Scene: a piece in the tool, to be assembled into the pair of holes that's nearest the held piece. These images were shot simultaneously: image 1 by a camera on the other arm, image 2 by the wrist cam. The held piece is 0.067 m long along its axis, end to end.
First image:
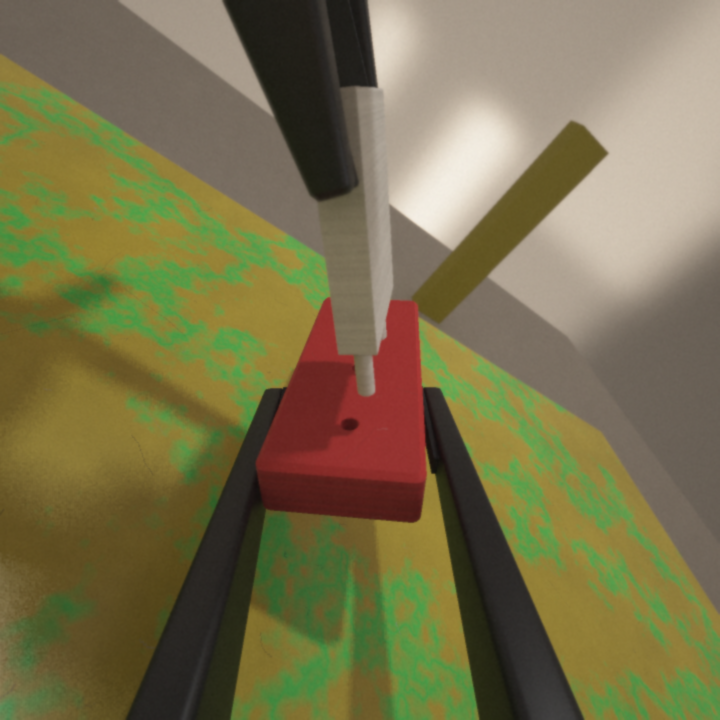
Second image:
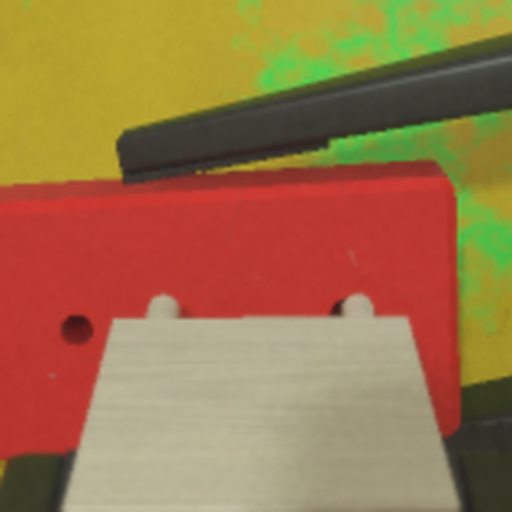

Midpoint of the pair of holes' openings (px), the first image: (354, 392)
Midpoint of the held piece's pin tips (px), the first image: (373, 362)
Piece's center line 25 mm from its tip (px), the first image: (366, 282)
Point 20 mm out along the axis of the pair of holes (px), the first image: (355, 337)
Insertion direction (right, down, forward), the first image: [-0.01, 0.85, 0.53]
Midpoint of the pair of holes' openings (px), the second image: (256, 320)
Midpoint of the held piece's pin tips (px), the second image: (260, 307)
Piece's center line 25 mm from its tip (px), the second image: (260, 377)
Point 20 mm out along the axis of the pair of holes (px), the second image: (253, 359)
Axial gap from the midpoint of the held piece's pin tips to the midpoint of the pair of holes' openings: 12.5 mm
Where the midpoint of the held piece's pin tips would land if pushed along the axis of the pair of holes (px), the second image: (261, 286)
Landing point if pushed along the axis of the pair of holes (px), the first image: (372, 396)
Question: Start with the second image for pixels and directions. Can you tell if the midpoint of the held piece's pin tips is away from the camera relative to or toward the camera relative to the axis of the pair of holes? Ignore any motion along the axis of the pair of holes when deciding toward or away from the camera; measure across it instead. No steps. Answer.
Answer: Toward
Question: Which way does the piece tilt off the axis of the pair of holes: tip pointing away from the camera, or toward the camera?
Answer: Toward
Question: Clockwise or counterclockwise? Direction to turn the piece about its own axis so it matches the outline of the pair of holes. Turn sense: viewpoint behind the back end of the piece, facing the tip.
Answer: Counterclockwise
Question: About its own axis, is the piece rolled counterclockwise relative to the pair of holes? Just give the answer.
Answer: No
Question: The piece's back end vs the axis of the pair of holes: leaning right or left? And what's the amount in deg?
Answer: Right, 1 degree
